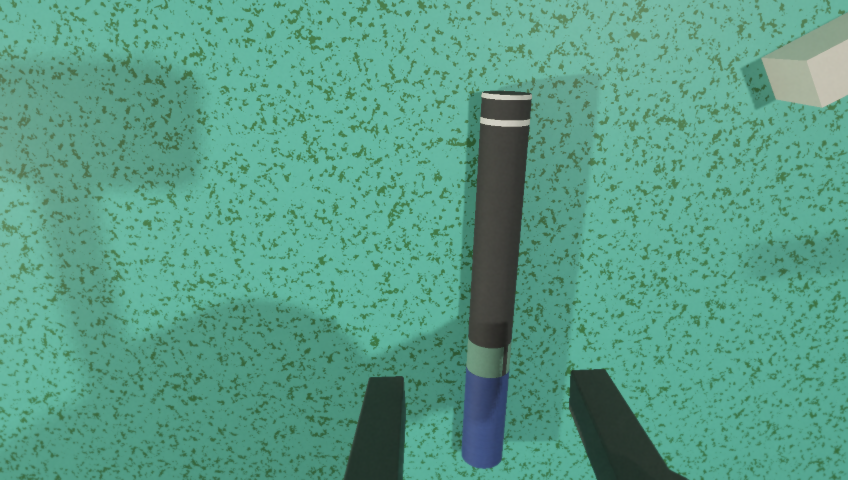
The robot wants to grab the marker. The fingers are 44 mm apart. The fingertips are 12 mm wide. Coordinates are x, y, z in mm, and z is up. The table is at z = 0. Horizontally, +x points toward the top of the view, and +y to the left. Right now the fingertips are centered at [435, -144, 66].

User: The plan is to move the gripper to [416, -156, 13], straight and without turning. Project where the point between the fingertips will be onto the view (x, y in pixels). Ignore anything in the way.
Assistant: [503, 354]

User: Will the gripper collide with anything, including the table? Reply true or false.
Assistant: false
